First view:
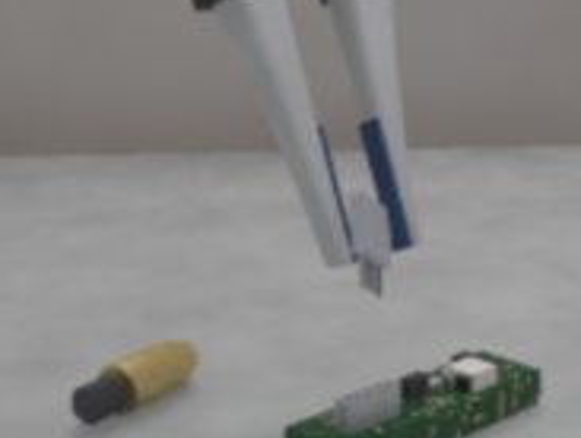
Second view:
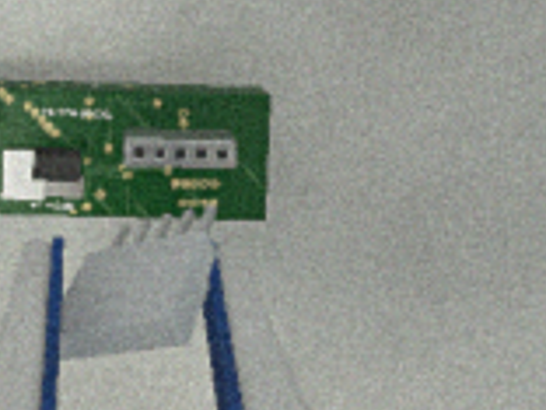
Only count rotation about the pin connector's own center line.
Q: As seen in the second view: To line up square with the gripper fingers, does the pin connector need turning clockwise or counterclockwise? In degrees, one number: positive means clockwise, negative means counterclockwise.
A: 31
